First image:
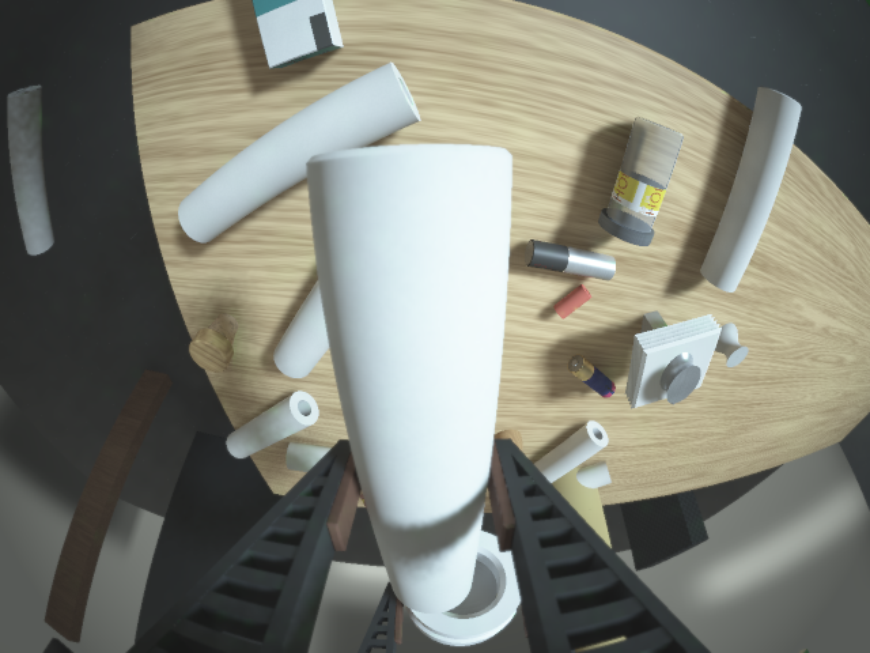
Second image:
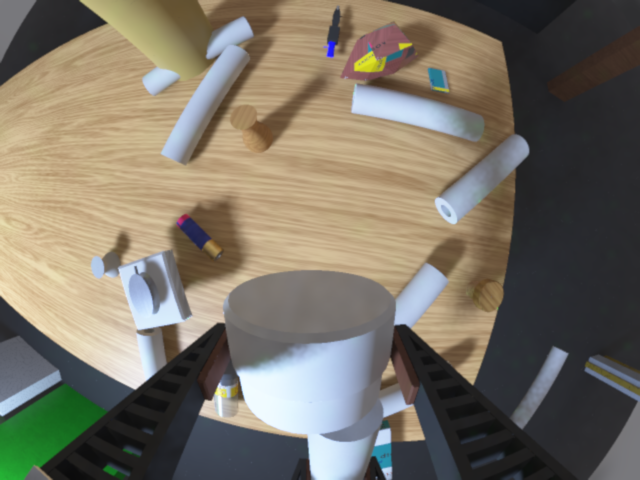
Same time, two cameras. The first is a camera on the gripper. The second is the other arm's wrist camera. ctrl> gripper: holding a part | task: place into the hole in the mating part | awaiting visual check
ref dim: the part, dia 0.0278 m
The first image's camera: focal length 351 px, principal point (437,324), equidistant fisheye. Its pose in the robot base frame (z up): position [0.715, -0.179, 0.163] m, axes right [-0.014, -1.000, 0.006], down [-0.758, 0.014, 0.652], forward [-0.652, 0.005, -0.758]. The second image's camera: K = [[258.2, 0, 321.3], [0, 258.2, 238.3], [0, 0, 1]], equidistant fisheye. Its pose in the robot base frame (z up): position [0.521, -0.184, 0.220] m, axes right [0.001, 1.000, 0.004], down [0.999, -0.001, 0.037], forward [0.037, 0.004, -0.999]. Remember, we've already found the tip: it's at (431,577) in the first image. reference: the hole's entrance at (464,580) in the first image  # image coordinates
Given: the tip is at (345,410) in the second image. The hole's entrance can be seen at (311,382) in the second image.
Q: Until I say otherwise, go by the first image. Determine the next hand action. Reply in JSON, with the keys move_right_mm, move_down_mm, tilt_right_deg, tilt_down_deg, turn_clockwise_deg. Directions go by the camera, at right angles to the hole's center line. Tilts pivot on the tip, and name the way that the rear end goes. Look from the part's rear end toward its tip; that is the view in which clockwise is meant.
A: {"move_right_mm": 11.8, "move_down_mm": -2.3, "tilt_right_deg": 0, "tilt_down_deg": 7, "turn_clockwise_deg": 0}
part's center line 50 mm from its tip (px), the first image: (425,500)
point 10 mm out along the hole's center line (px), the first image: (465,573)
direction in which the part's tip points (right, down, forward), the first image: [0.02, 0.90, 0.45]
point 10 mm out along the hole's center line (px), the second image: (311,402)
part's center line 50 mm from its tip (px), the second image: (338,463)
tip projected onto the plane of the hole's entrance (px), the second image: (346,386)
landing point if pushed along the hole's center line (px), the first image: (432,586)
